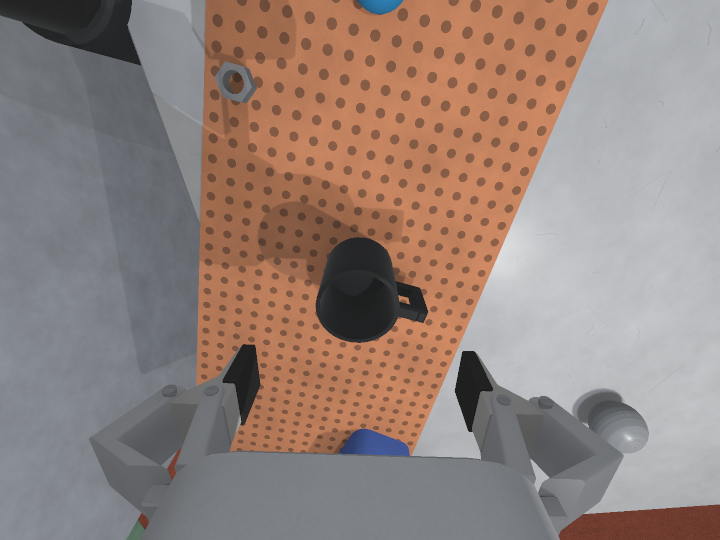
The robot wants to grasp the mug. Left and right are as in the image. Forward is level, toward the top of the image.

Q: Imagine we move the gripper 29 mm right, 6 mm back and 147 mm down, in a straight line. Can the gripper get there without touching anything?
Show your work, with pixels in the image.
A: Path of the gripper's tip: (358, 368) to (394, 259)
Height above the table: 193 mm to 46 mm
After 115 mm, a finger hits the mug at (325, 285).
Answer: No.
